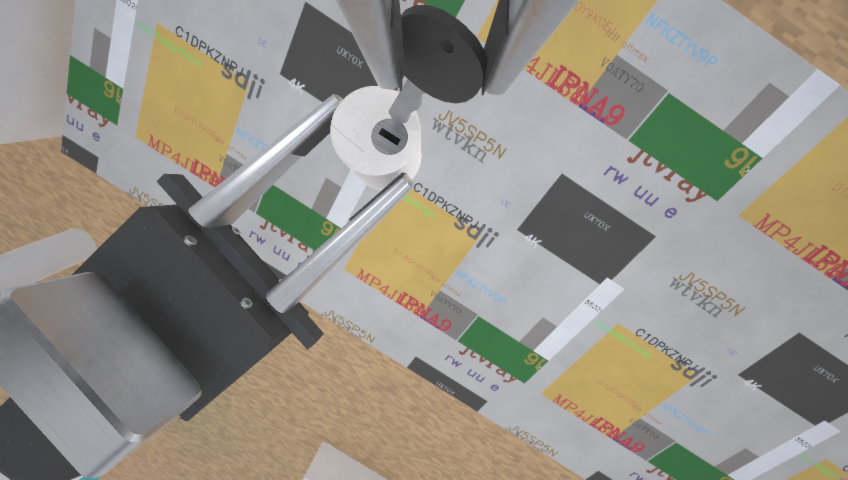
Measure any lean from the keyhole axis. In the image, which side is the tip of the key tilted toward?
Left
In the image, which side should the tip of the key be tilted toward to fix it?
Right
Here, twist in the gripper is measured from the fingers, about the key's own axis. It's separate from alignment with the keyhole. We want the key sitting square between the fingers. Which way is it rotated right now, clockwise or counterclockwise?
Right now it's rotated clockwise, by 27°.
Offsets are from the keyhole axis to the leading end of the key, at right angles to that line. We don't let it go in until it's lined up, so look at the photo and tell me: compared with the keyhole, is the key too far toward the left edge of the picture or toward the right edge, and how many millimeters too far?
Toward the right edge, 4.3 mm
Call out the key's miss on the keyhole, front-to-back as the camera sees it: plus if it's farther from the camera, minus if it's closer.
+4.4 mm
